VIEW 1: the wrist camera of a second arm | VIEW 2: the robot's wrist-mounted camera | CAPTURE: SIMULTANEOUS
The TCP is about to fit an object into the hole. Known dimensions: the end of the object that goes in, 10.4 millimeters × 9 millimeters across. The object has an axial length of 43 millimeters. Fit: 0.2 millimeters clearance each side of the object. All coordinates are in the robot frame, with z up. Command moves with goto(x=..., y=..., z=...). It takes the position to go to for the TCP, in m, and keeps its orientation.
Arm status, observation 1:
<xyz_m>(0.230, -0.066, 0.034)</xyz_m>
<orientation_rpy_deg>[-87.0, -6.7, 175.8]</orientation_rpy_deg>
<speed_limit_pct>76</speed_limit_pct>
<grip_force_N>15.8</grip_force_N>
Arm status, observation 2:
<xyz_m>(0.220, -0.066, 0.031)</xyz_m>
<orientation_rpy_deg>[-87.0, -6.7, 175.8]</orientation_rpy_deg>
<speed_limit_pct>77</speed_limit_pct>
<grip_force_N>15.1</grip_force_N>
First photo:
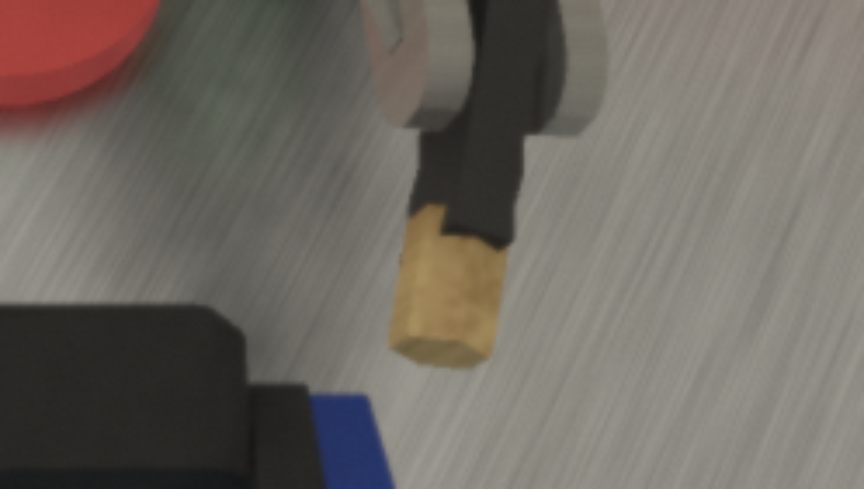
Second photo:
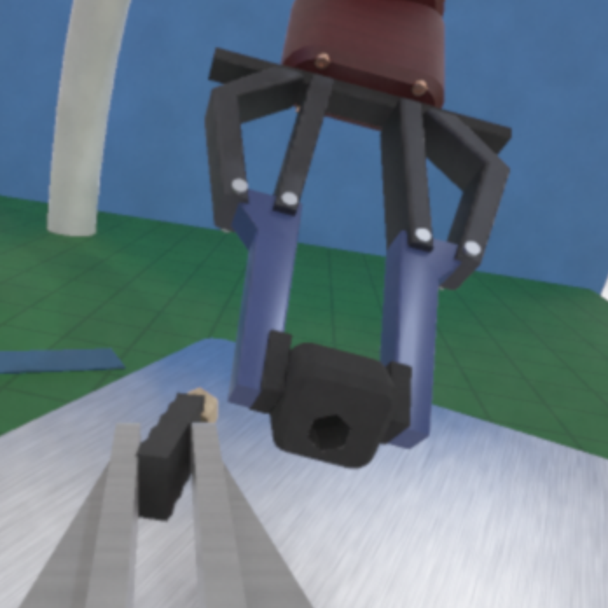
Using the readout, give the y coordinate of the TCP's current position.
-0.066 m
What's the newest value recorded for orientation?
[-87.0, -6.7, 175.8]
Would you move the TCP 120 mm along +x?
goto(x=0.340, y=-0.066, z=0.031)
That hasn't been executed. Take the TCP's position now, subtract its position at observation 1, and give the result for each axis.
(-0.010, 0.000, -0.003)
